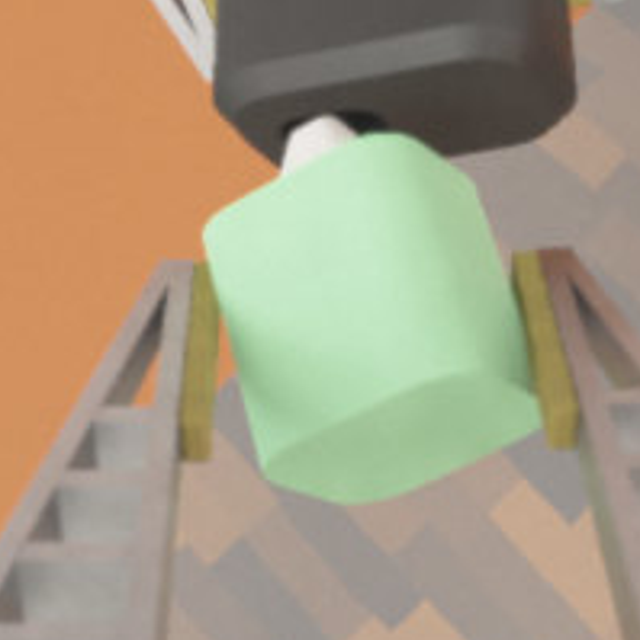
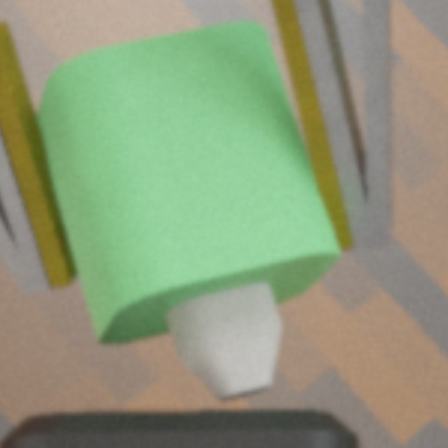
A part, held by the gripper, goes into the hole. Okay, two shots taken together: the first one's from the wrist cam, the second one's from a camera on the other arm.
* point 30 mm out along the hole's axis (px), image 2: [234, 142]
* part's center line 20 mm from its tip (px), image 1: [368, 305]

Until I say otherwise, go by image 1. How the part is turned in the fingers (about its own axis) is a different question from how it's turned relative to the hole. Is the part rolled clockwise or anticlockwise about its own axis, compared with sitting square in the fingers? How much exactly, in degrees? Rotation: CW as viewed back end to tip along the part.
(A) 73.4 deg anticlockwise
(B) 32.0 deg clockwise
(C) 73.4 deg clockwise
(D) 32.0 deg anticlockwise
D

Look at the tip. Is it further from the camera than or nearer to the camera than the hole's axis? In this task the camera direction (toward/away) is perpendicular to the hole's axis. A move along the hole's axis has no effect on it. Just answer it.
nearer

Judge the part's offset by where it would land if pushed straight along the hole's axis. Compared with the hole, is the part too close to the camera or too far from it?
Too close
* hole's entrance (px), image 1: [335, 132]
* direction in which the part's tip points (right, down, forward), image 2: [0.28, 0.94, -0.21]
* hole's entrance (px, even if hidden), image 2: [242, 423]

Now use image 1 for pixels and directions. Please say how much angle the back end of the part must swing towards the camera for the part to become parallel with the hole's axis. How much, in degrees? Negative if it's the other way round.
-5.6

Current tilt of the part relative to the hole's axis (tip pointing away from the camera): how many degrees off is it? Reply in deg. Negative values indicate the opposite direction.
5.6
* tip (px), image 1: [316, 132]
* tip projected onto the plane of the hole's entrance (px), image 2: [246, 416]
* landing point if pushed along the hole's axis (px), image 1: [316, 111]
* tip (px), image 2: [245, 393]

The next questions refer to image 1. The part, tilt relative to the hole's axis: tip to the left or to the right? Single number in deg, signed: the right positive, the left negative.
-14.3

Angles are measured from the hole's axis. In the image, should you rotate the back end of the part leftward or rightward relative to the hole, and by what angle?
Leftward, 14.3°

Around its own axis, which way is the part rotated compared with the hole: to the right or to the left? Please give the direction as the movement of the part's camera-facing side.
left

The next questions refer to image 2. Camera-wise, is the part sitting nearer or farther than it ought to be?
nearer

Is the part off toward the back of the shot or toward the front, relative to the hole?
Toward the front
